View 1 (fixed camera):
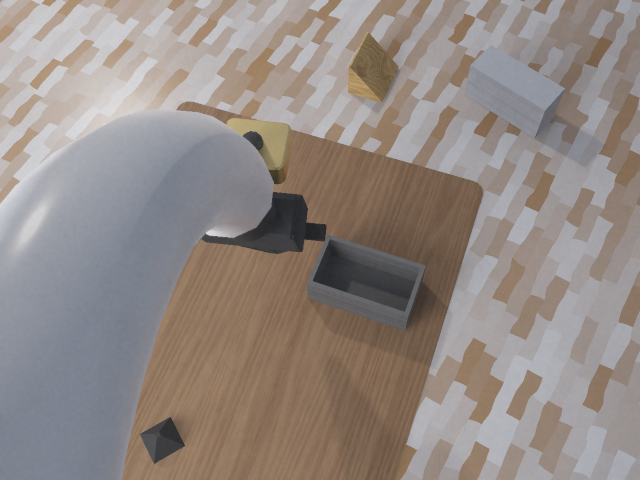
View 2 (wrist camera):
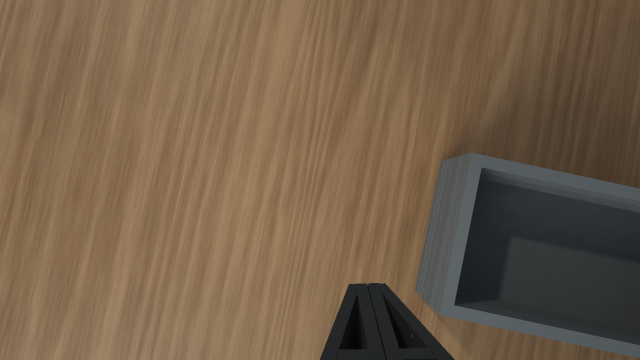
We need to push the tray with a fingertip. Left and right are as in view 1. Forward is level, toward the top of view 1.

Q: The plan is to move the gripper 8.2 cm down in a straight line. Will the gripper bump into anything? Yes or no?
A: Yes
